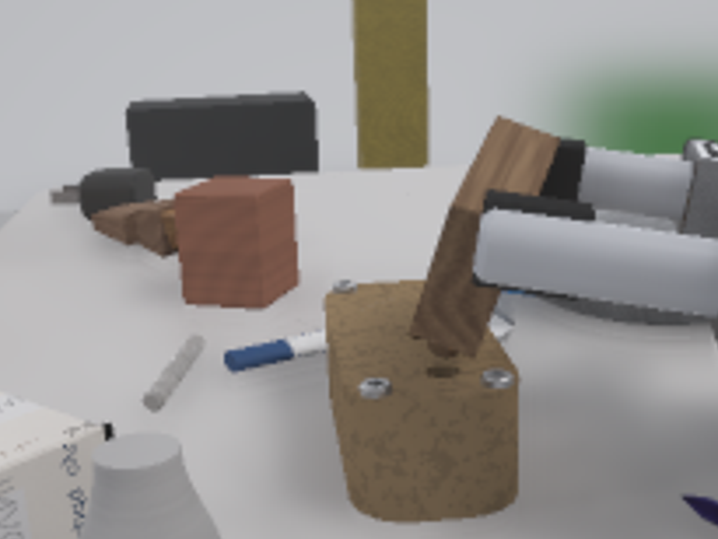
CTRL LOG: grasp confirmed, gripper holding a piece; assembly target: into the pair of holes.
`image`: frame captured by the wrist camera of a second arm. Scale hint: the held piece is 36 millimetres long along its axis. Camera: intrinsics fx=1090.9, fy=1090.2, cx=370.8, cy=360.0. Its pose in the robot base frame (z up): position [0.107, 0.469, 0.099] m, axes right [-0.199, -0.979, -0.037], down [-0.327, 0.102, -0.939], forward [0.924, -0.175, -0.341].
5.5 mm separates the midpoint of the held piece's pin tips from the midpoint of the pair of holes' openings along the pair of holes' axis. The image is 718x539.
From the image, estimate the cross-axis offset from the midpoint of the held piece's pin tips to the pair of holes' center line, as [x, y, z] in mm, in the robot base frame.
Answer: [-3.6, 5.8, 0.0]
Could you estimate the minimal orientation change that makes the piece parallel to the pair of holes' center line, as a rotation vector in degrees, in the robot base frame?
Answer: [-11, 23, 0]
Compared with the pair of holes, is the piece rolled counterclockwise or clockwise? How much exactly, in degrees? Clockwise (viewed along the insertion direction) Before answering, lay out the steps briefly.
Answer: Across its leading end, its midline runs from (441, 312) to (470, 323)
Matched to the pair of holes, that would run from (440, 316) to (470, 320)
So it's rolled about 22° clockwise
Answer: 22° clockwise
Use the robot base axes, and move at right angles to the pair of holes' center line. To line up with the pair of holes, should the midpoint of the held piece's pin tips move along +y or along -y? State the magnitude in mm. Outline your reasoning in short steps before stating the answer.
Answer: Move right ≈ -4.6 mm, along [-0.26, -0.97, 0.00]
Move to the far side ≈ -5.0 mm, along [0.97, -0.26, 0.00]
y: -4.6 × -0.97 + -5.0 × -0.26 = 5.8 mm
Answer: 5.8 mm +y
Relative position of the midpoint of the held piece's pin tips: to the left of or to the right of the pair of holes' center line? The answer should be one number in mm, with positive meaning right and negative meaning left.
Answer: 4.6
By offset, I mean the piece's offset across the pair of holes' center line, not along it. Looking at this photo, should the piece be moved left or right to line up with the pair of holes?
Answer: It should be moved left.
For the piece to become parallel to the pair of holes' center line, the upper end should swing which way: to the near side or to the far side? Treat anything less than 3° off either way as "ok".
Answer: Far side
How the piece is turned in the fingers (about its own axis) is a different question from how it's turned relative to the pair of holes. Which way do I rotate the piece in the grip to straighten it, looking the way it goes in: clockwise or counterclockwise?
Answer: counterclockwise
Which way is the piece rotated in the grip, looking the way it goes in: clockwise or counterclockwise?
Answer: clockwise
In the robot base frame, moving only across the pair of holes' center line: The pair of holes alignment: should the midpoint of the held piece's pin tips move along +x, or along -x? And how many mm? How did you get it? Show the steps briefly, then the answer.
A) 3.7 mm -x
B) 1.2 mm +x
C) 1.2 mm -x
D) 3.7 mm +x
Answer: Move right ≈ -4.6 mm, along [-0.26, -0.97, 0.00]
Move to the far side ≈ -5.0 mm, along [0.97, -0.26, 0.00]
x: -4.6 × -0.26 + -5.0 × 0.97 = -3.7 mm
Answer: A
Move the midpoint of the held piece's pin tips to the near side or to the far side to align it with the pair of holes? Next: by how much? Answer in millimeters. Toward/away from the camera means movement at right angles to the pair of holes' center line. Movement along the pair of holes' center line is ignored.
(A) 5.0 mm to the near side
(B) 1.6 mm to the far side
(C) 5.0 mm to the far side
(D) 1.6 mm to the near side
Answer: A
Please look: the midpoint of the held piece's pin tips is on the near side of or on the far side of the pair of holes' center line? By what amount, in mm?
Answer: 5.0 mm to the far side
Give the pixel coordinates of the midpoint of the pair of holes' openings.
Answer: (433, 352)
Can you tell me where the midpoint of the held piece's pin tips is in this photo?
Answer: (455, 318)
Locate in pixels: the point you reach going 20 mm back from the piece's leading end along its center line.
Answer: (484, 238)
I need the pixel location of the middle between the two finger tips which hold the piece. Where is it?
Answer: (486, 198)
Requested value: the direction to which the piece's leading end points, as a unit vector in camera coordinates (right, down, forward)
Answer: [-0.23, 0.74, 0.63]
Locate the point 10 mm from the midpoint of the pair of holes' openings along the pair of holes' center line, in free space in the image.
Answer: (432, 305)
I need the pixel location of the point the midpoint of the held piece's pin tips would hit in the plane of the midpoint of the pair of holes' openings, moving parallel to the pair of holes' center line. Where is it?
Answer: (455, 343)
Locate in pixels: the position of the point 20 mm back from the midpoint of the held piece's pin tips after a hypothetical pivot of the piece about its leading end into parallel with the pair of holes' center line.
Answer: (454, 222)
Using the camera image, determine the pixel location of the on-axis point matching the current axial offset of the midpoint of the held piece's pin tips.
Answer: (432, 326)
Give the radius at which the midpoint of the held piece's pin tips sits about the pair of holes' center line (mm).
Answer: 6.8
